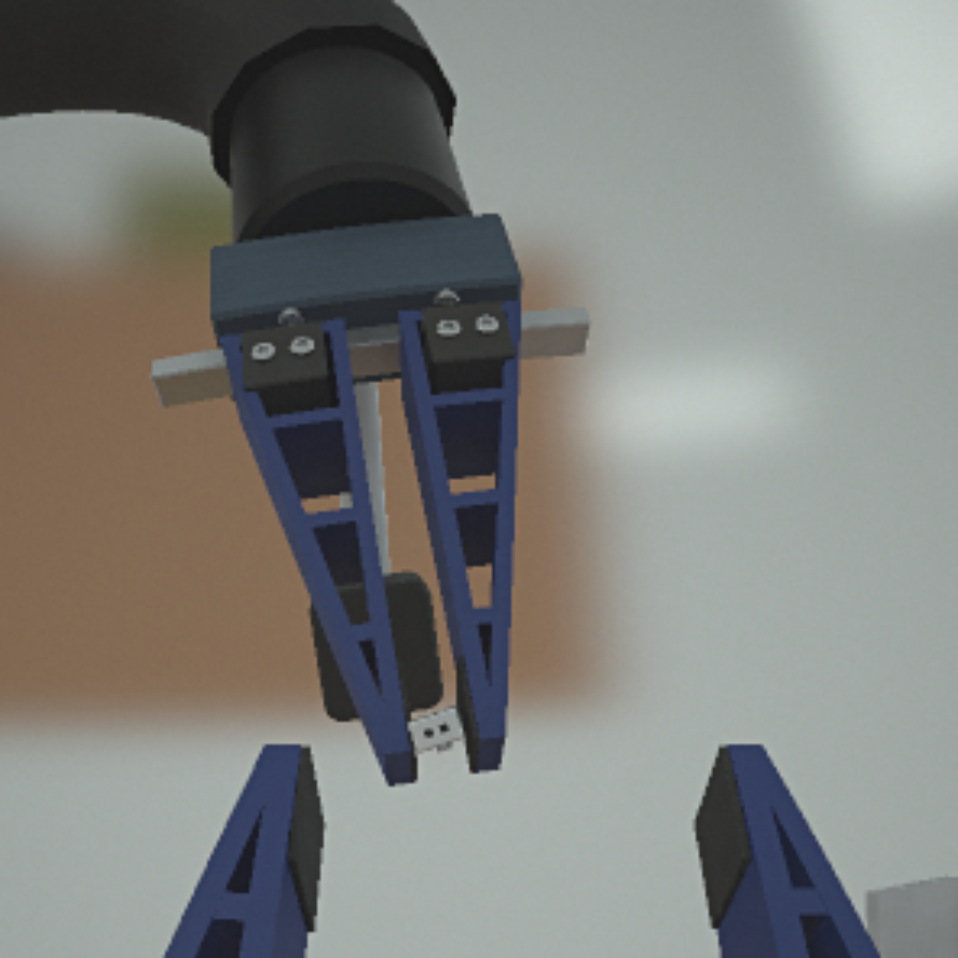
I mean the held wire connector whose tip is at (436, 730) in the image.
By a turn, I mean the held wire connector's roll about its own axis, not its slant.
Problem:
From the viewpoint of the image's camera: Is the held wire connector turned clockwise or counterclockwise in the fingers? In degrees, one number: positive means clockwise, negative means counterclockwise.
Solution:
-10
